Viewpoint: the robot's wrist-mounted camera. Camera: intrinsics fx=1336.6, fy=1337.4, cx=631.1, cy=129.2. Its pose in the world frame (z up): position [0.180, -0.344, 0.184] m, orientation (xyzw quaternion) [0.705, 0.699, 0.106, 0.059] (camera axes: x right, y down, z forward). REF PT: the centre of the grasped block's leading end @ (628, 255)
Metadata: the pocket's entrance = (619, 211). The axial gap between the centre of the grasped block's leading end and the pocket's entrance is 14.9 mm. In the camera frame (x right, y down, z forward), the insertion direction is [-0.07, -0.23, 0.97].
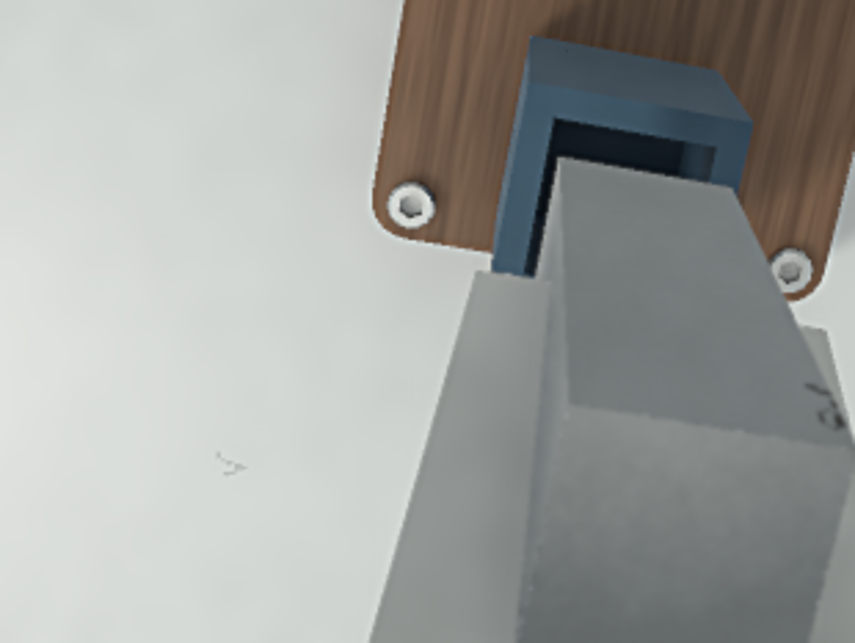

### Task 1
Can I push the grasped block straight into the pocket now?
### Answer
Yes. It's lined up and straight, so push it straight in.

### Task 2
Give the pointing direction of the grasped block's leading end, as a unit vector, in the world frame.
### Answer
[0.00, 0.00, -1.00]

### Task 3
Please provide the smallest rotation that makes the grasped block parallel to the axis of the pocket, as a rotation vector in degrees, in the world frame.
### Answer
[0, 0, 0]

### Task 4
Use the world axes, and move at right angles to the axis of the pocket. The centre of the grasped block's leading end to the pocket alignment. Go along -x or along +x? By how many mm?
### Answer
0 mm
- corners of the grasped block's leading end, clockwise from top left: (559, 156), (731, 187), (695, 349), (526, 321)
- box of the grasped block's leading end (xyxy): [526, 156, 731, 349]
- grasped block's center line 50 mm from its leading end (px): (675, 511)
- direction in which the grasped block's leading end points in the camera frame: [-0.06, -0.24, 0.97]
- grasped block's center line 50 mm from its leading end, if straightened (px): (679, 507)
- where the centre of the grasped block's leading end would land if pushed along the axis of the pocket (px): (619, 211)
